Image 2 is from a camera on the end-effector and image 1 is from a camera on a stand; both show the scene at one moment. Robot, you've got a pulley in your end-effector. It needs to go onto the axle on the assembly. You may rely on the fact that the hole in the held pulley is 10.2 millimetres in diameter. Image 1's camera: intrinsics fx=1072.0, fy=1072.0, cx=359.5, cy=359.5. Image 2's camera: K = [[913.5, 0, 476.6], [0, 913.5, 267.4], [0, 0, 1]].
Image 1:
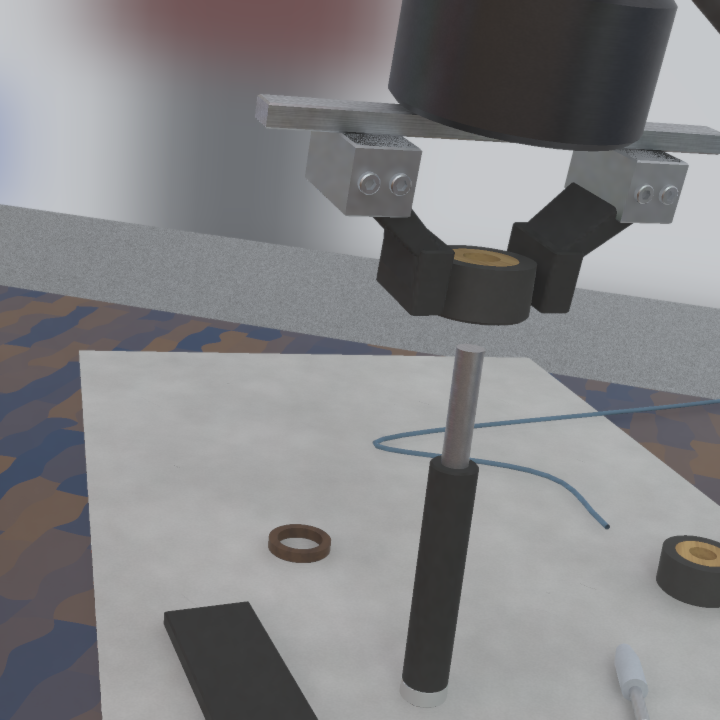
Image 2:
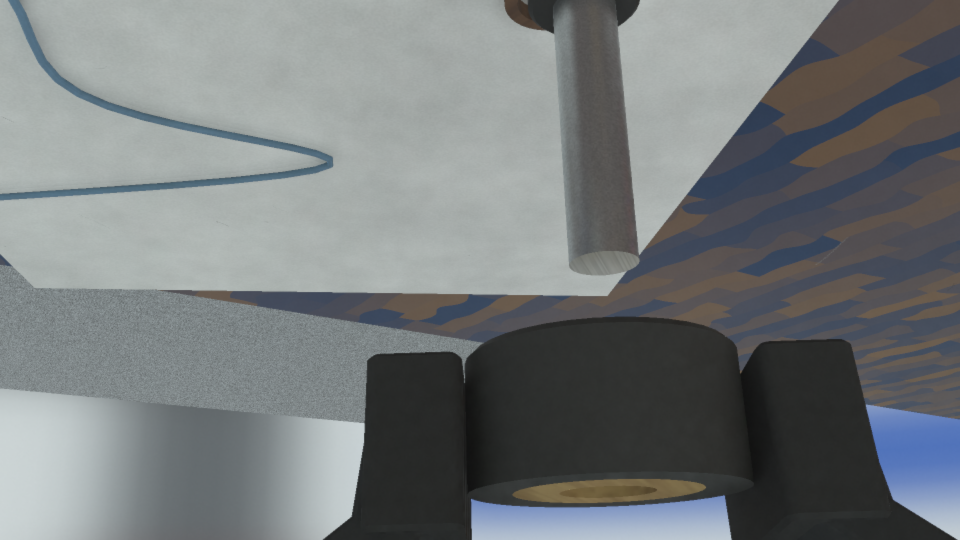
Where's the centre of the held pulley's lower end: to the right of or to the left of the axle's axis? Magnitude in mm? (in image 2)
Left, 1.4 mm
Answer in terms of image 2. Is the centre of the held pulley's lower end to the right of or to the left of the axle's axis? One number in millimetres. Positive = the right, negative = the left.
-1.4
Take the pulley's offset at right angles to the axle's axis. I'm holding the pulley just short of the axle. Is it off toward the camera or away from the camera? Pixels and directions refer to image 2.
It's off away from the camera.
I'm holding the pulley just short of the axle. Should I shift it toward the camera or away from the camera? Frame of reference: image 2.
I should shift it toward the camera.
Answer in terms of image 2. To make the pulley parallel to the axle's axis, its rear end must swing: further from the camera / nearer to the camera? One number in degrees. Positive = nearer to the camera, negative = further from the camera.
0
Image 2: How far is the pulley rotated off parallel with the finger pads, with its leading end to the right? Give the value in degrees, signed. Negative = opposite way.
0
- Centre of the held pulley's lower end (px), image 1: [474, 310]
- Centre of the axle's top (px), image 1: [470, 348]
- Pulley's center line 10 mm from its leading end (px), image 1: [479, 274]
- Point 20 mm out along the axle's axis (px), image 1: [480, 276]
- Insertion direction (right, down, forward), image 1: [-0.10, 0.95, 0.30]
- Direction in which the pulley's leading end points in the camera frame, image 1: [-0.10, 0.95, 0.30]
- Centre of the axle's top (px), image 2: [604, 263]
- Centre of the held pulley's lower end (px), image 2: [598, 354]
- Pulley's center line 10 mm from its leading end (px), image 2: [604, 445]
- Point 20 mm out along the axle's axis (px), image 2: [618, 443]
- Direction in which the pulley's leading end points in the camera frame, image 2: [-0.02, -0.94, 0.35]
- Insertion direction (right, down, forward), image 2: [-0.02, -0.94, 0.35]
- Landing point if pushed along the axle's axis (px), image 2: [592, 271]
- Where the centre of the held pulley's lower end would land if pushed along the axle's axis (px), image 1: [469, 345]
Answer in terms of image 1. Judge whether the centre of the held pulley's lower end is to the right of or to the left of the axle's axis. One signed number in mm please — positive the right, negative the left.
-0.4
